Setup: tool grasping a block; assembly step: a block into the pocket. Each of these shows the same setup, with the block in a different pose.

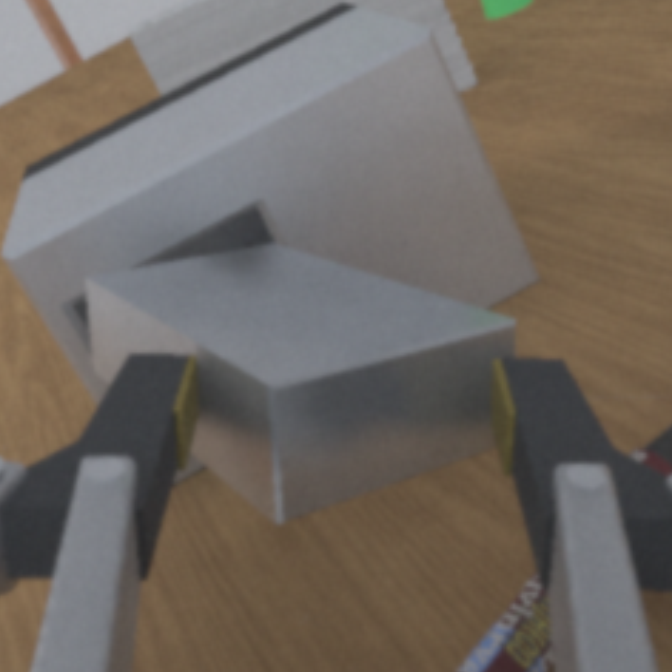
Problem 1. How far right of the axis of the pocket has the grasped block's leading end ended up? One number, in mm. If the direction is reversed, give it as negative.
-0.9
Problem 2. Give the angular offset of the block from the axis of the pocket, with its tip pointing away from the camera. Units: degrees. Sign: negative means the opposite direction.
4
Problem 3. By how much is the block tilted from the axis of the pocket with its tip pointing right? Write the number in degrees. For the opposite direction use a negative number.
-20
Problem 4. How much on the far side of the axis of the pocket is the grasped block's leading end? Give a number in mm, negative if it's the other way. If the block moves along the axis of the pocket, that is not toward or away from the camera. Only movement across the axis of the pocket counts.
-4.5
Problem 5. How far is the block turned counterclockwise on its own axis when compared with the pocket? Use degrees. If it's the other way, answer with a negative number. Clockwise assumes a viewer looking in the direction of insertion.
-25
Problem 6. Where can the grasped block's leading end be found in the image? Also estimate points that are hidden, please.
x=187, y=303
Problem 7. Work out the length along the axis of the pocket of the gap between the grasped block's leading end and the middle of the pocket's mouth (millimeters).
12.6

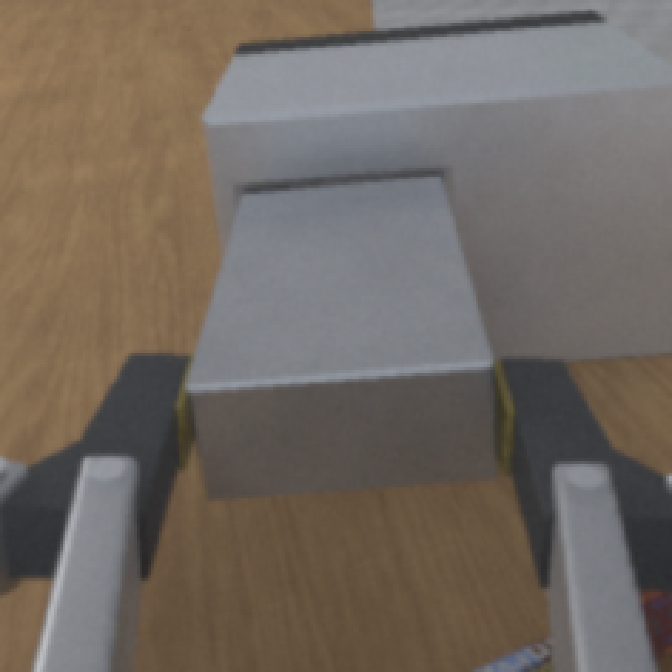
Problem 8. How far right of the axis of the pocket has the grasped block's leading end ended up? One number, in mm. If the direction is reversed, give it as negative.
-0.4
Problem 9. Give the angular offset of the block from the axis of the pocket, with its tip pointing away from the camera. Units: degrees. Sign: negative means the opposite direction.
0
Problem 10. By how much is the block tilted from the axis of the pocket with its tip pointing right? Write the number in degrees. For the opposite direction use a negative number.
0
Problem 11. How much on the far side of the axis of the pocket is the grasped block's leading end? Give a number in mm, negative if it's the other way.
-5.8
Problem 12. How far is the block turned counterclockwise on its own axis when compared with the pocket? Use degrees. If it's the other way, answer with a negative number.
1
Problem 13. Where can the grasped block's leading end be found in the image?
x=345, y=225
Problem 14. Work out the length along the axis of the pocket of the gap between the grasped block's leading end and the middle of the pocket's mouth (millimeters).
11.8

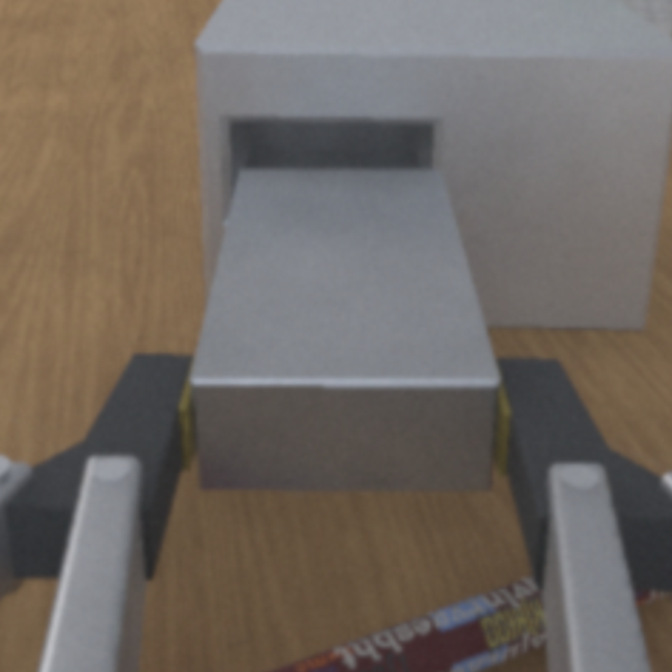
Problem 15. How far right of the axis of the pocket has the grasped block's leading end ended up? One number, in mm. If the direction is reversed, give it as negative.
2.3
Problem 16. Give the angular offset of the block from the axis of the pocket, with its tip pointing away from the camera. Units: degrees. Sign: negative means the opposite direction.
-1
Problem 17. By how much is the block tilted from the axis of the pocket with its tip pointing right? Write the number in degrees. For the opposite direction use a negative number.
-1
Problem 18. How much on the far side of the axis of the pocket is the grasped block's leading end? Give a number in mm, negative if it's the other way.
4.1
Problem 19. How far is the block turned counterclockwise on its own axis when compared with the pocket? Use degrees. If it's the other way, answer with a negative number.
1
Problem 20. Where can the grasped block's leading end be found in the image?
x=340, y=209
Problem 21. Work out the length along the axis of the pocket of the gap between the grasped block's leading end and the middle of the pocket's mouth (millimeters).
12.4

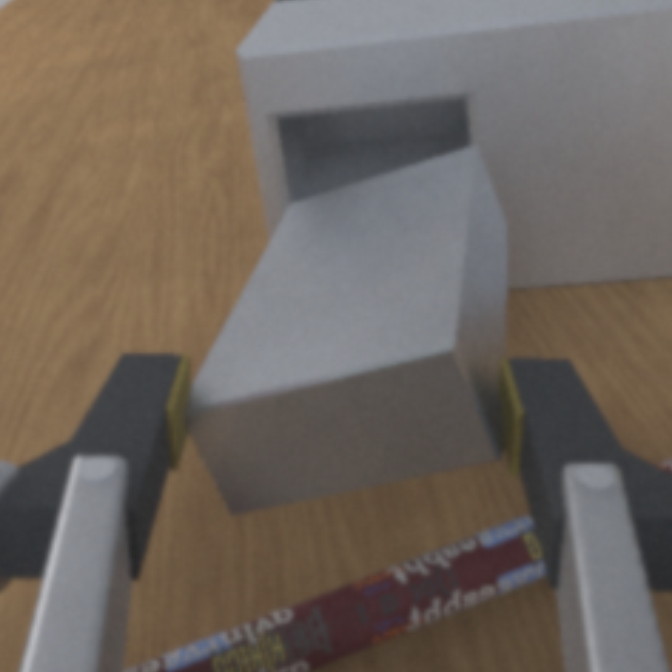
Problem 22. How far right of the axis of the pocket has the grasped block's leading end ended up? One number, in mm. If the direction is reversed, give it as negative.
6.3
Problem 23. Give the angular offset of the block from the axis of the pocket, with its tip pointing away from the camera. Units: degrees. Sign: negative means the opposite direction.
-2
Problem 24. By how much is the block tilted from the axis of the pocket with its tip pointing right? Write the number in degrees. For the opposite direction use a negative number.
5
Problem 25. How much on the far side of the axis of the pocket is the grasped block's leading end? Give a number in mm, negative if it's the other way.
3.0
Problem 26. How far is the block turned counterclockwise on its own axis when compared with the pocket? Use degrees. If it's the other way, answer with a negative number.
15
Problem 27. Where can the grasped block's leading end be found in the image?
x=397, y=213
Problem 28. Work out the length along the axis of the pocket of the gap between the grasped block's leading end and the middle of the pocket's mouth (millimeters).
29.2

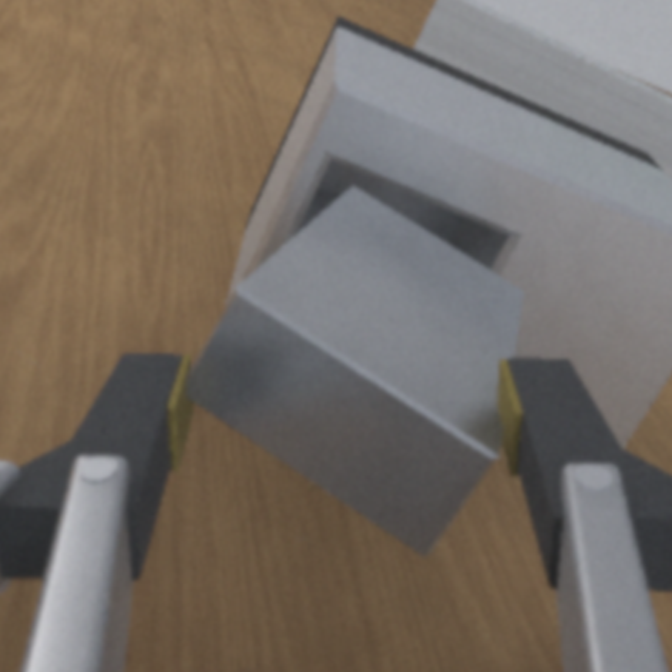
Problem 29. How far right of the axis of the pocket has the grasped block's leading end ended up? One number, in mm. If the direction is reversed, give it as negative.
2.4
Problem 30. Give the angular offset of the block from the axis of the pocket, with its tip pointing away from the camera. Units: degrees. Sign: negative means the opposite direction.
11
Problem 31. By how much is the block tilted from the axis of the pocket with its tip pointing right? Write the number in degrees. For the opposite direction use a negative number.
11
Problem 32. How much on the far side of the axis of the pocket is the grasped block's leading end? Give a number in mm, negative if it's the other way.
0.4
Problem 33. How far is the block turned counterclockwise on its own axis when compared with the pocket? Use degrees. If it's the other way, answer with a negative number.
-4
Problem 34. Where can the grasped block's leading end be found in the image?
x=415, y=273
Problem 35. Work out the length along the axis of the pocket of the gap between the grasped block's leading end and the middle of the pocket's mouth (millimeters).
17.6

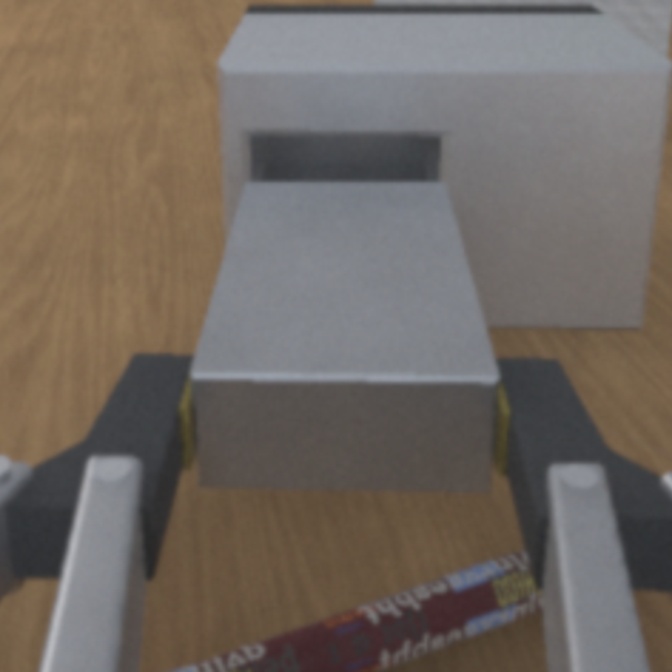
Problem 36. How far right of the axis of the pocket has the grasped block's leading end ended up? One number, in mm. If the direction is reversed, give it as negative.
0.0
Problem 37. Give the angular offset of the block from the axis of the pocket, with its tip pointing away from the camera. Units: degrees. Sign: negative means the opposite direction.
0
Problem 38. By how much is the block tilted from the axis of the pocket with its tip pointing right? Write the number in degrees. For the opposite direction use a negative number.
0
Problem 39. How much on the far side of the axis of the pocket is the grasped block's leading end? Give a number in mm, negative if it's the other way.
0.0
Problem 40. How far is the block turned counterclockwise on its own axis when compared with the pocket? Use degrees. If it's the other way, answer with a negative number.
0
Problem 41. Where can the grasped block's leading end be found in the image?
x=344, y=222
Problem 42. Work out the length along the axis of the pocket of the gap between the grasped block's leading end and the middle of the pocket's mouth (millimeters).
26.3

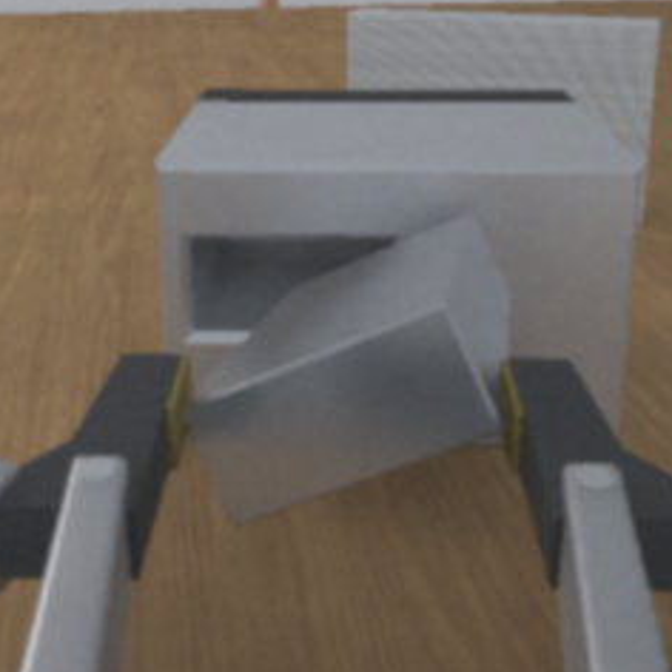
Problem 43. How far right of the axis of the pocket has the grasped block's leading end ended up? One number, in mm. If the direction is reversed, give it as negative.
25.2
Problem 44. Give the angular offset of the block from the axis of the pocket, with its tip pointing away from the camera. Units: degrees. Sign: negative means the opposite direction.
9
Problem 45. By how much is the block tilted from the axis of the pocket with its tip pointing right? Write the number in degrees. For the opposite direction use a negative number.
10
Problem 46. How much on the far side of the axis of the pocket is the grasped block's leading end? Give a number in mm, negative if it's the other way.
-2.0
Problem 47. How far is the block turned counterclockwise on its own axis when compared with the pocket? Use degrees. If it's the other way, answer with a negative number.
26
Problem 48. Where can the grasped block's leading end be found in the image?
x=400, y=289
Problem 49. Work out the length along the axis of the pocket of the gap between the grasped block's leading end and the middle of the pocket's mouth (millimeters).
4.1

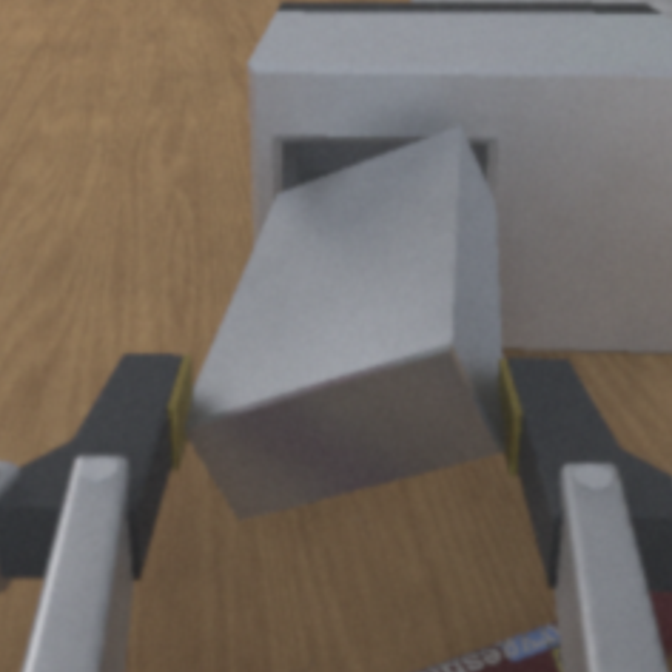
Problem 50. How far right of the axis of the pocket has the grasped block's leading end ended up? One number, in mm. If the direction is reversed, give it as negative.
0.3
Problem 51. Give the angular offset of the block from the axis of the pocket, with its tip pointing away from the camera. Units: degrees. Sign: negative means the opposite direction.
-5
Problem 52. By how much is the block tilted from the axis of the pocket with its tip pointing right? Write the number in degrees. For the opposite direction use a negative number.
6
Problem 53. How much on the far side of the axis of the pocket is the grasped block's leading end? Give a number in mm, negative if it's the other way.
-2.8
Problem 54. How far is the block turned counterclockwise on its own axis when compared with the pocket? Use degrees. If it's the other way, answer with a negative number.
25
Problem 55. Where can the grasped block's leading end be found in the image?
x=385, y=198
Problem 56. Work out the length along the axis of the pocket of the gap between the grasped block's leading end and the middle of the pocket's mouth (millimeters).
10.3
